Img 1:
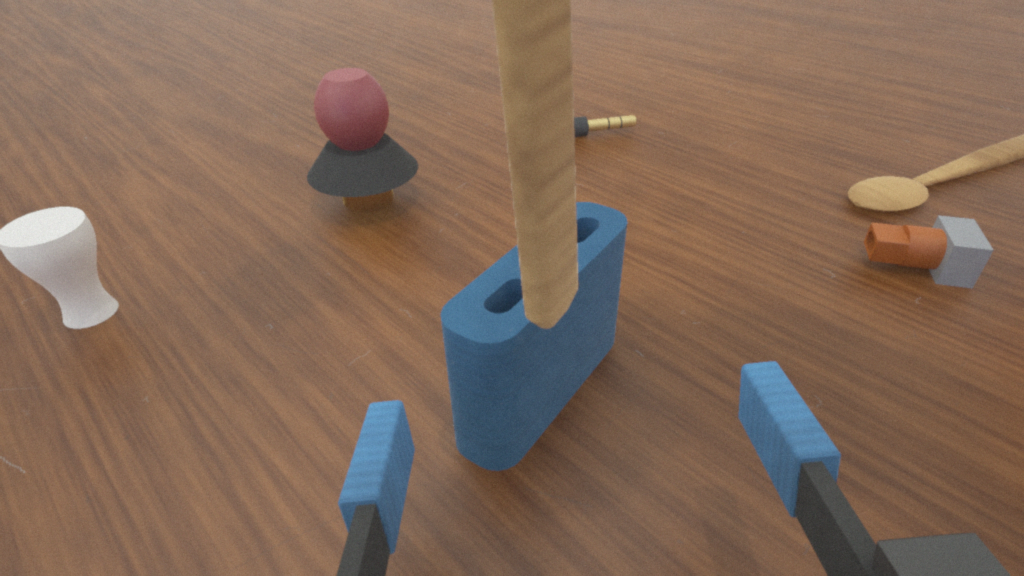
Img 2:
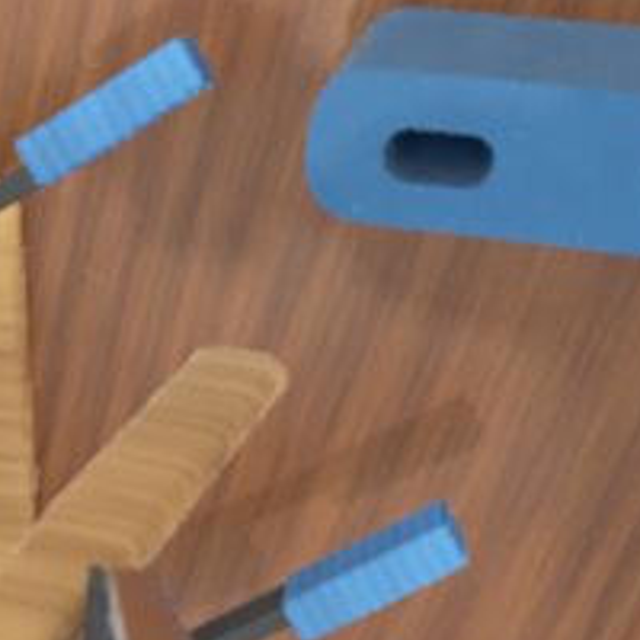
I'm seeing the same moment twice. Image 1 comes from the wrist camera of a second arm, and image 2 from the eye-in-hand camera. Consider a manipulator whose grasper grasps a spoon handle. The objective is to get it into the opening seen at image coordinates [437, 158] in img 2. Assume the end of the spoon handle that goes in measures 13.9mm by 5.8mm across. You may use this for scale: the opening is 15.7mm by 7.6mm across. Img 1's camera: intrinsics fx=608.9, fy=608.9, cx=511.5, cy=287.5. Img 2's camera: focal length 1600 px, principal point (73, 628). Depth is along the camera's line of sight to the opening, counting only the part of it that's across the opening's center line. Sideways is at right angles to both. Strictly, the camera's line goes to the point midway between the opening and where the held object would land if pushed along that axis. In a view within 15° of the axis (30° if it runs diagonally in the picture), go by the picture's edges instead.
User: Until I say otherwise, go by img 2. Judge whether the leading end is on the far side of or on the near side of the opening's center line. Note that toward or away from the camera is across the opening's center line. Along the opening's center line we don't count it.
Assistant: far side
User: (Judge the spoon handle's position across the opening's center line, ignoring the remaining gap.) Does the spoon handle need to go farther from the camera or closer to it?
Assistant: Closer to the camera, by 31.1 mm.
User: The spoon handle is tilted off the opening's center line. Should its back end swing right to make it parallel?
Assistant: yes
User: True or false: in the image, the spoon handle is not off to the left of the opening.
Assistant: False
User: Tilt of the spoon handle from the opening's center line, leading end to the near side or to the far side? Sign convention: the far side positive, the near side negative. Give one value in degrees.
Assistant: 0
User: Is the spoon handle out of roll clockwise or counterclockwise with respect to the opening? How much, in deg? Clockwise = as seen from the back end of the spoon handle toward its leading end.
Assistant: 0 degrees
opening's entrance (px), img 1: (508, 295)
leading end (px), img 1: (553, 314)
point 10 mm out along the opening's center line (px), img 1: (507, 263)
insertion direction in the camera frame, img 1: [0.02, 0.79, 0.61]
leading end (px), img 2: (246, 362)
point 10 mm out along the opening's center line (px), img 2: (430, 177)
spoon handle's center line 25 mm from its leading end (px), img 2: (193, 424)
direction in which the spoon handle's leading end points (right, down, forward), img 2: [0.36, -0.46, 0.81]
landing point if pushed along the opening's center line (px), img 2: (272, 315)
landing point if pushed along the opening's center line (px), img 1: (551, 387)
